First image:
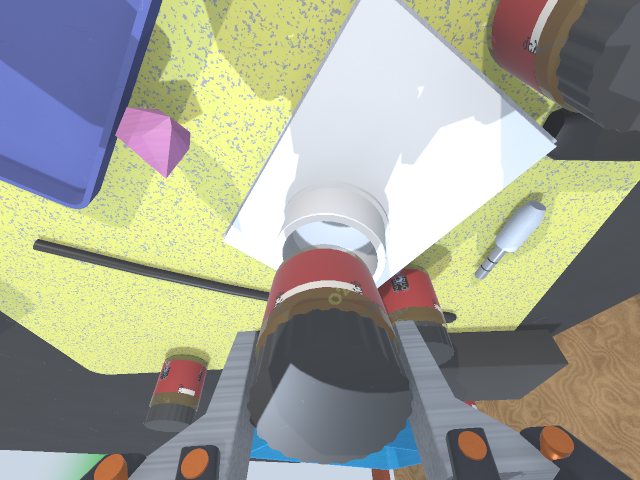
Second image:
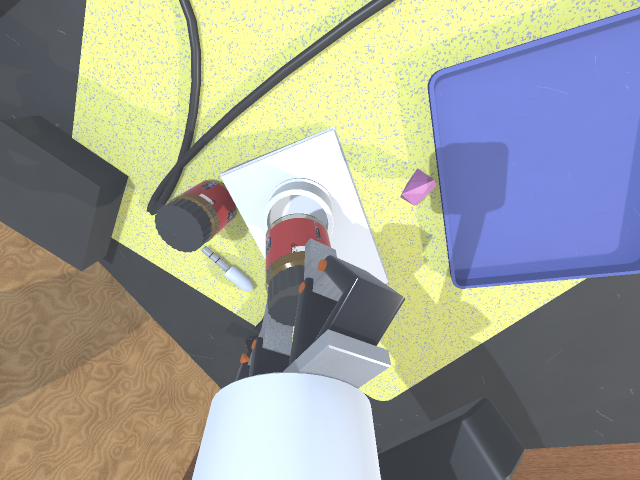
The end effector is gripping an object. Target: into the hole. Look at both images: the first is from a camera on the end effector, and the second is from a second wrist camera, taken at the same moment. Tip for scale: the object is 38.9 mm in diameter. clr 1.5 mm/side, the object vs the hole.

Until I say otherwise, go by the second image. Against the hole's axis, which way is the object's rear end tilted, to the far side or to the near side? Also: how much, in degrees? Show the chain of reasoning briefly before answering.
Leading end at (296, 235)
30 mm back along its center line: (300, 271)
If it were straight, that would be at (291, 259)
The difference has a component of 12.0 px to the far side
At about 1.57 px/mm, that's 12.0 / 1.57 = 7.6 mm
Its rear end leans asin(7.6 / 30) = 15° that way, so its leading end points to the near side
Answer: far side, 15°
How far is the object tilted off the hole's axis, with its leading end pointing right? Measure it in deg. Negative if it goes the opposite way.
-14
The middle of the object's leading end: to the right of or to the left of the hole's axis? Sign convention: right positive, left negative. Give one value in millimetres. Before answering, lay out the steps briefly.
Leading end at (296, 235), hole at (297, 224)
Gap along the axis ≈ 17.7 mm
Pushed straight in, it lands at (299, 225)
Its miss has a component of 1.9 px right
Scale that way ≈ 1.47 px/mm
Offset = 1.9 / 1.47 = 1.3 mm
Answer: +1.3
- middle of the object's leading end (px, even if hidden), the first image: (322, 288)
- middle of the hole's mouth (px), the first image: (329, 260)
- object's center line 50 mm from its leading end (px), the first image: (329, 397)
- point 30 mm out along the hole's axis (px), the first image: (319, 316)
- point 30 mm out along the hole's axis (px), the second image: (292, 243)
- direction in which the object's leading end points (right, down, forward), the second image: [-0.13, -0.68, 0.72]
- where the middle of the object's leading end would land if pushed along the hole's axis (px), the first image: (328, 258)
